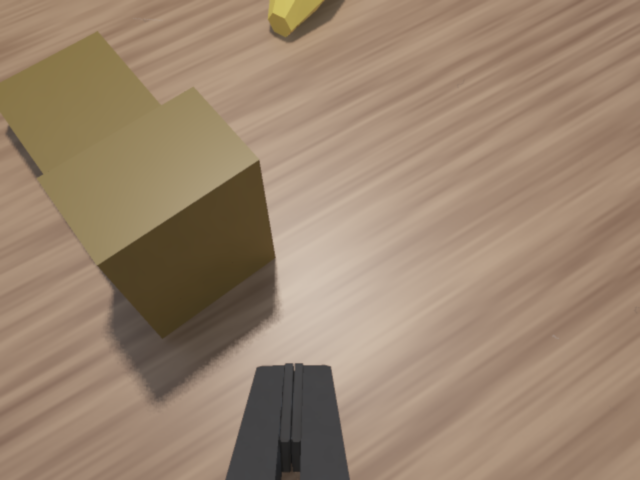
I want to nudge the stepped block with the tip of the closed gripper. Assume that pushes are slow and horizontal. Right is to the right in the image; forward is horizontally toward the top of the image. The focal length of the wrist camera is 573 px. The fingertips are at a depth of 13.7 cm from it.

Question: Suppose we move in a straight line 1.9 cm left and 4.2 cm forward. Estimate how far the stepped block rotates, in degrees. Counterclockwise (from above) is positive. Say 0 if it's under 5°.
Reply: 6
